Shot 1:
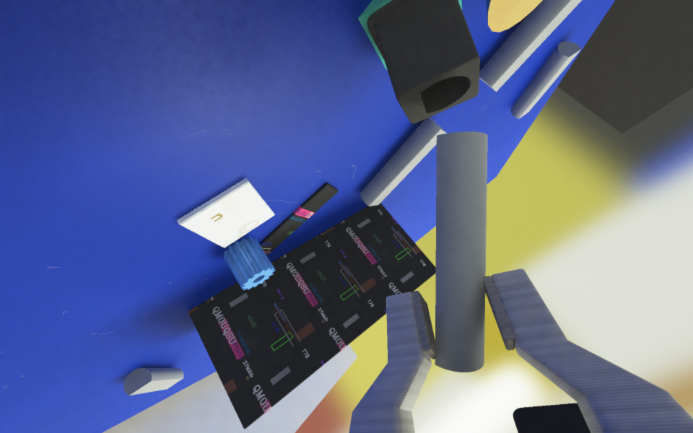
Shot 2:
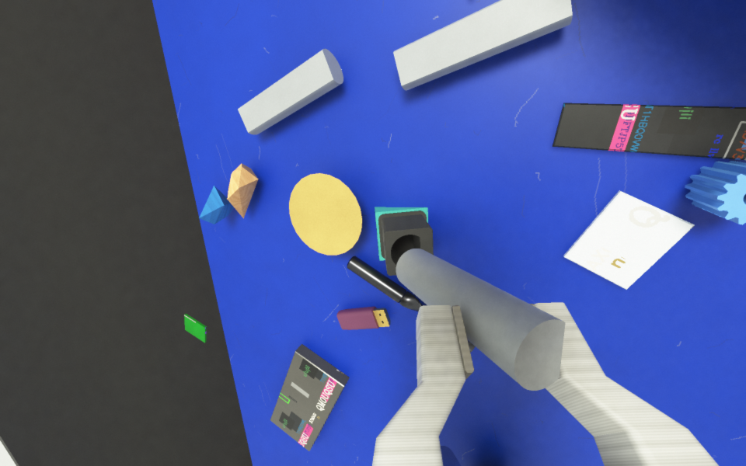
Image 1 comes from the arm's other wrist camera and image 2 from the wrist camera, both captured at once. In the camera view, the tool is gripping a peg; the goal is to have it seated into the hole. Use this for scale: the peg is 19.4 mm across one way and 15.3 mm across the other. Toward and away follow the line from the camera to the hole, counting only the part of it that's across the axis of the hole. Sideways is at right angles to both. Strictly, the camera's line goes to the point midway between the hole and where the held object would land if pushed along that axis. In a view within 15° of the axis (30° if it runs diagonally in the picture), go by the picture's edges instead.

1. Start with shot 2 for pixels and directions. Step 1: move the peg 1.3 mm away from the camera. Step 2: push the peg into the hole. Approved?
Not yet. That move goes the wrong way. Swing the peg's tail end 18 degrees left, pivoting on its tip. Twist it 4 degrees counterclockwise, as seen from its tail end. Move the peg 1.3 mm towards the camera. Then slide it straight in.
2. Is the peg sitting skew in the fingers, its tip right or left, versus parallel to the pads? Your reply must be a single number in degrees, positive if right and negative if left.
-17
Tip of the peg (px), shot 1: [454, 139]
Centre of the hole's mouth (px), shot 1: [440, 96]
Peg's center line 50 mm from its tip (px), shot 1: [453, 287]
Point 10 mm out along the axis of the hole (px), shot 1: [449, 122]
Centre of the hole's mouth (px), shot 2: [409, 252]
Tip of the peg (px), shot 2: [414, 267]
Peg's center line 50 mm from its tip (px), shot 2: [482, 313]
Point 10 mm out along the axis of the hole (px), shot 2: [412, 259]
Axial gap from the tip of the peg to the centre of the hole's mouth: 16.7 mm
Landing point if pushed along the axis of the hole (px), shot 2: [409, 254]
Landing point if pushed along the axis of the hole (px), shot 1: [439, 95]
